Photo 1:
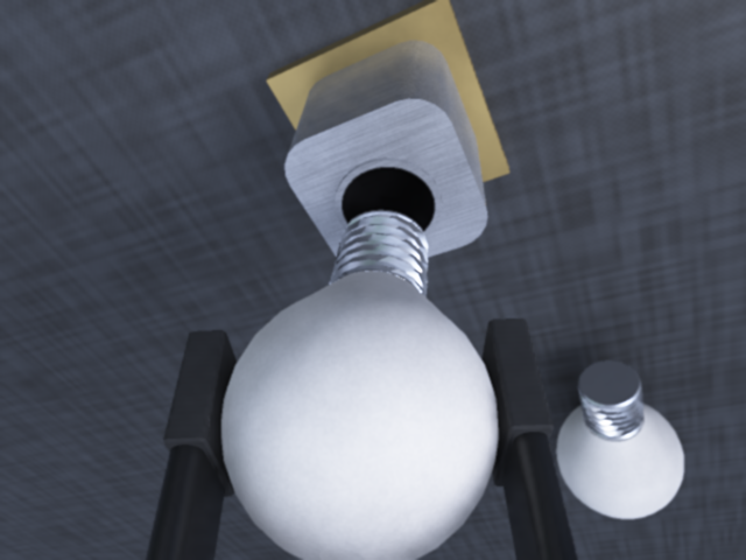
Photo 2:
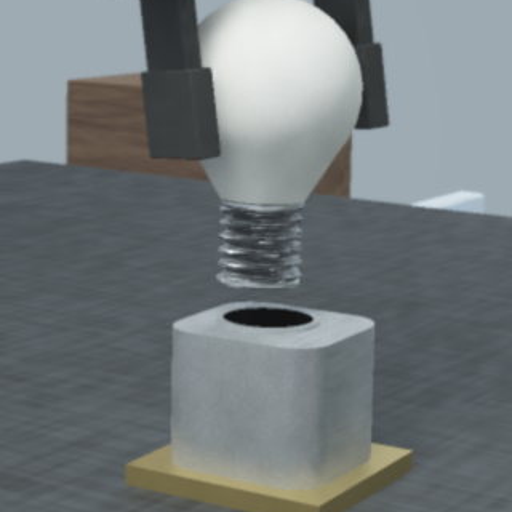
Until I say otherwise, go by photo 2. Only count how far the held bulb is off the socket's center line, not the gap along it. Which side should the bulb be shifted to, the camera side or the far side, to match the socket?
The camera side, 6 mm.

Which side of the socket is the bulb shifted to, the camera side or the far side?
The far side, 6 mm.

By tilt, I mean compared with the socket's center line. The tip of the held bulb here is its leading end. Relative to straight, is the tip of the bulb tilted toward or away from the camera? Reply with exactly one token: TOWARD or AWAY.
TOWARD

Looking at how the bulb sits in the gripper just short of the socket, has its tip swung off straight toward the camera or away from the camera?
Its tip has swung 2° toward the camera.

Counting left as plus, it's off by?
3 mm

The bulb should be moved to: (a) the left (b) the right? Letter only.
b

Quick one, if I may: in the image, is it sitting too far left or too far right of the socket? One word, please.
left
